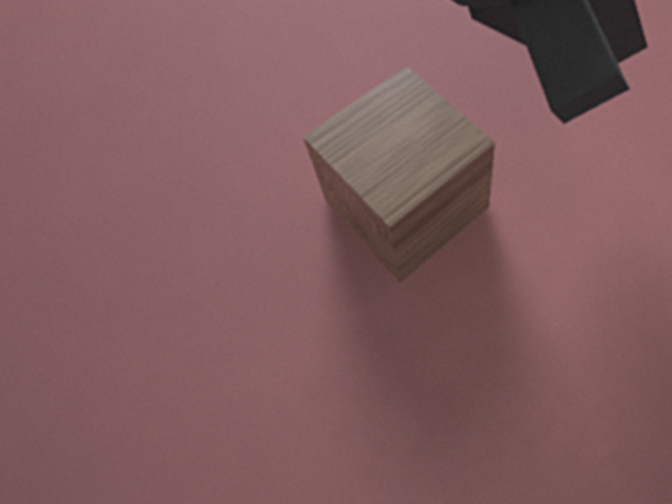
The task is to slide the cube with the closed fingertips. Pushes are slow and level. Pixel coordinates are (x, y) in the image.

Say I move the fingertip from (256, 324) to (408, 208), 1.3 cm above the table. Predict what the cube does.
It slides, and turns counterclockwise by about 30° (seen from above).
